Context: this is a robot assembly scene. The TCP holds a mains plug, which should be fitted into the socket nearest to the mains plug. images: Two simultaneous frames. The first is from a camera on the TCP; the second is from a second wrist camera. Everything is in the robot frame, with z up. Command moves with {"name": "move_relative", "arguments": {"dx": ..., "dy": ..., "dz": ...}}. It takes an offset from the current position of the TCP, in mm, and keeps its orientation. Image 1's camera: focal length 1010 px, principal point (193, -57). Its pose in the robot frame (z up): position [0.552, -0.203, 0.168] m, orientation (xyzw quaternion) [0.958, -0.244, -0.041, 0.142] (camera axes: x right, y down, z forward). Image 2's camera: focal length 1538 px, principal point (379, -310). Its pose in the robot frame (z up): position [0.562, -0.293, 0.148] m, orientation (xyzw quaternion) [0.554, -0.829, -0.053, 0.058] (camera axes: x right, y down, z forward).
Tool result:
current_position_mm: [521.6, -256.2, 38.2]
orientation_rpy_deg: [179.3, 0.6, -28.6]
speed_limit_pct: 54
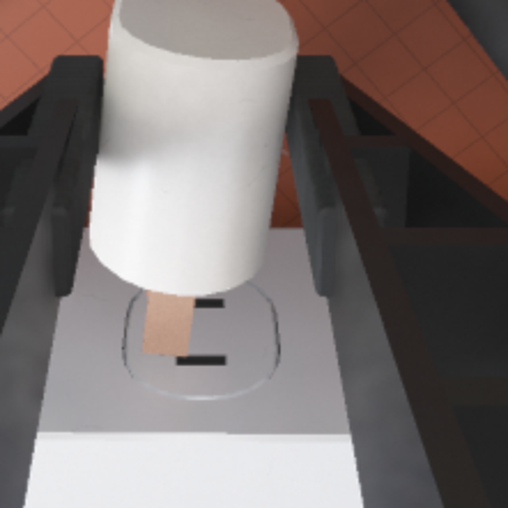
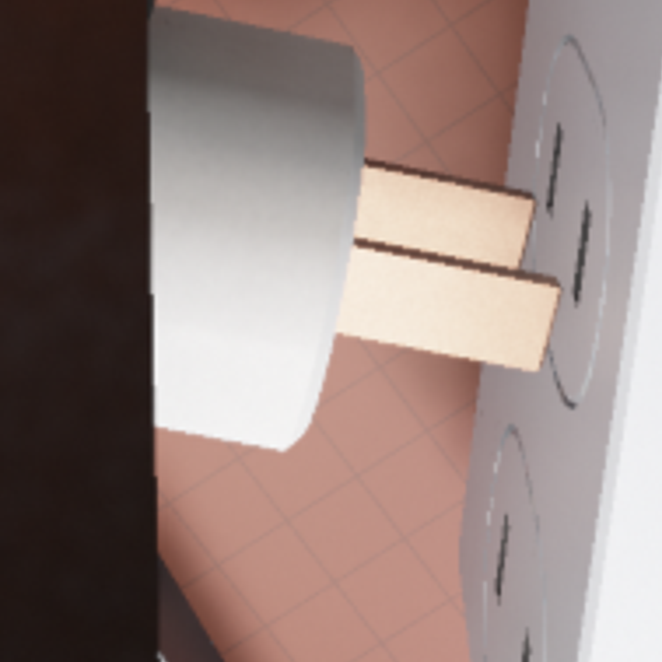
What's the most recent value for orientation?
[179.3, 0.6, -28.6]
